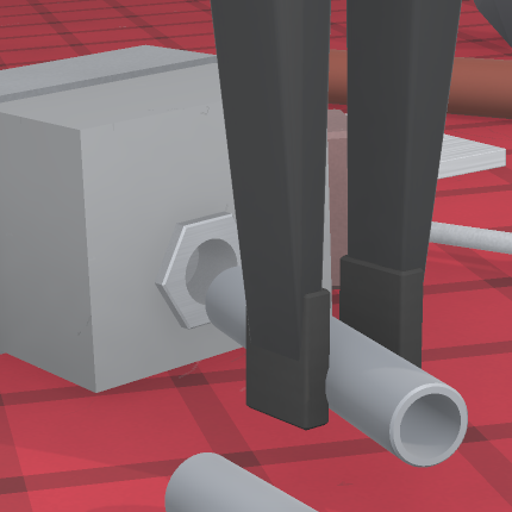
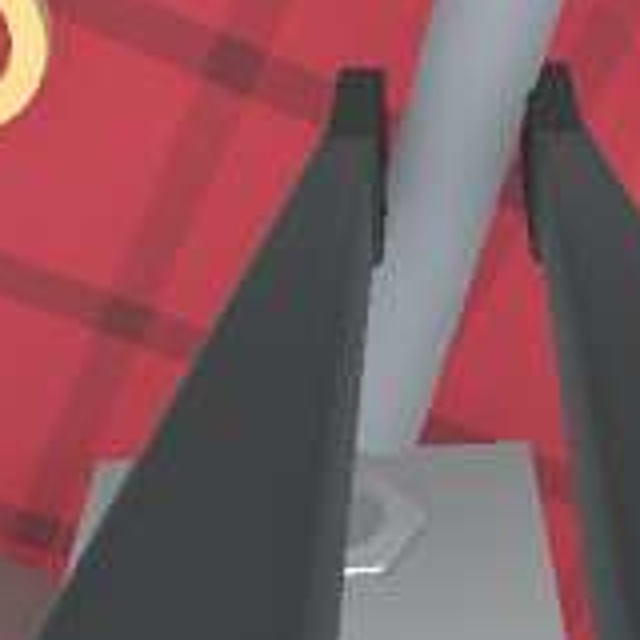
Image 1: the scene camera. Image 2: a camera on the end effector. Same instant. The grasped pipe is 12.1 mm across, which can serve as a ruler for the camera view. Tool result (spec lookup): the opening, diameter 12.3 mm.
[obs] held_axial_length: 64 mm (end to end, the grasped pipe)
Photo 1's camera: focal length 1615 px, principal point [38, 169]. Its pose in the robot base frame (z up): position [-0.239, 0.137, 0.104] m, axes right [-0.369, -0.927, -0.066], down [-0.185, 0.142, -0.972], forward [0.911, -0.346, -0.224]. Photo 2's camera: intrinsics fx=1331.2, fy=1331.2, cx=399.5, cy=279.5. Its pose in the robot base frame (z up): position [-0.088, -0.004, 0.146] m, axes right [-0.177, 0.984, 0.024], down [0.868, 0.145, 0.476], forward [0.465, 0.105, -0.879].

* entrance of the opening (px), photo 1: [211, 271]
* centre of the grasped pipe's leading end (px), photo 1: [237, 299]
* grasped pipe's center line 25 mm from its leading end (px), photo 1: [301, 342]
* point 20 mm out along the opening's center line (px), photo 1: [287, 295]
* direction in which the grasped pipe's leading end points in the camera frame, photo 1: [-0.29, -0.19, 0.94]
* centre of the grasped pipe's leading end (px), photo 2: [369, 422]
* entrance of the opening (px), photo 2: [334, 517]
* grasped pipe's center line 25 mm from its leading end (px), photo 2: [426, 237]
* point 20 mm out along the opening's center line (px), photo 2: [323, 377]
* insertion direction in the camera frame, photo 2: [0.04, 0.88, 0.48]
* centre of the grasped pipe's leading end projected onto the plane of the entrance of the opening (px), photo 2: [375, 508]
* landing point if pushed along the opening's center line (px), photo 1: [191, 284]
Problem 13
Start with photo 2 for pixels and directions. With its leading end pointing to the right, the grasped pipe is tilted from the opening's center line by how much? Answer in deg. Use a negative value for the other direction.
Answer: -17
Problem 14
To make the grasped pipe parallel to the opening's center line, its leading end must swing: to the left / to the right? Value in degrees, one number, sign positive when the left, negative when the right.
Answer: -17
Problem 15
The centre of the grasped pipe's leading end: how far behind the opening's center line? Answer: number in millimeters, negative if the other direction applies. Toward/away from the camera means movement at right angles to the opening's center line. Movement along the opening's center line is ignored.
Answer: 1.1
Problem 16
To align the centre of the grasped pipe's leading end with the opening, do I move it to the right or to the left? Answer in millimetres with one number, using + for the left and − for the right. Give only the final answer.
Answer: 5.0
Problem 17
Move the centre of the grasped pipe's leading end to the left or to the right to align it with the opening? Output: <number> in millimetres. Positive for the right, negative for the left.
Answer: -5.0
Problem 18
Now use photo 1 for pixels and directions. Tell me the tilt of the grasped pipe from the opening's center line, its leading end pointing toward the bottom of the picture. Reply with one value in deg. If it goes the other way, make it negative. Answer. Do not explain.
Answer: -7
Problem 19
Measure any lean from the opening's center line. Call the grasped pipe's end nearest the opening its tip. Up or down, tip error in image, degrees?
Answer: Up 7°
